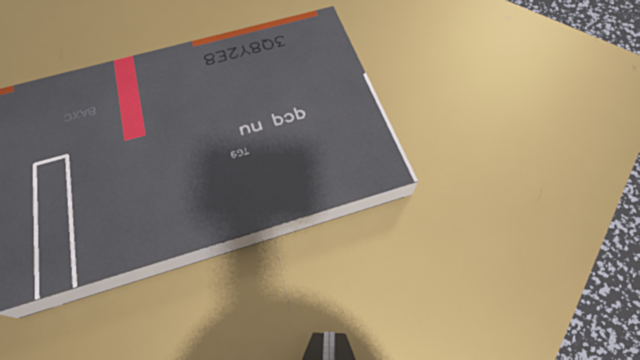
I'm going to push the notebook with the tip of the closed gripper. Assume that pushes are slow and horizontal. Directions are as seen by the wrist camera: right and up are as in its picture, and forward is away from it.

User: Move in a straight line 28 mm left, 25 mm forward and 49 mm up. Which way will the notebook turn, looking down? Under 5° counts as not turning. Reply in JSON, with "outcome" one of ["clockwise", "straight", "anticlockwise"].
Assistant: {"outcome": "anticlockwise"}
